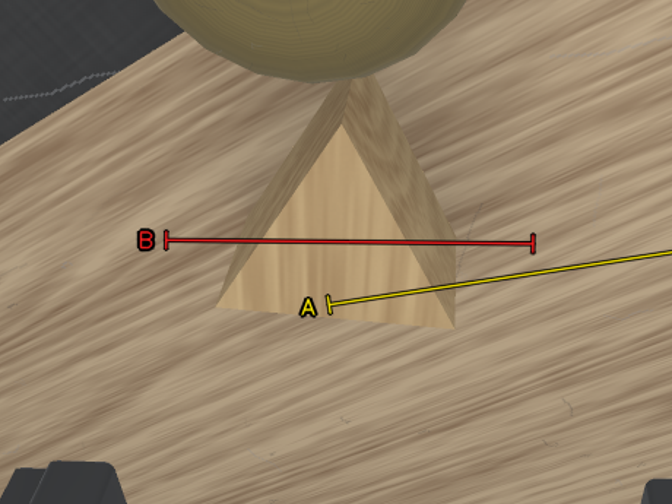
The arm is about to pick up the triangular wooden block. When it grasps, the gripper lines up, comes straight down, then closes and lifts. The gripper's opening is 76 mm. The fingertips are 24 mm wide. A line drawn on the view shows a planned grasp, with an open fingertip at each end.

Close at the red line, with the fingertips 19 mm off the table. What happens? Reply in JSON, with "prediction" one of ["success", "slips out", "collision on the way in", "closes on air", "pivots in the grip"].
{"prediction": "success"}
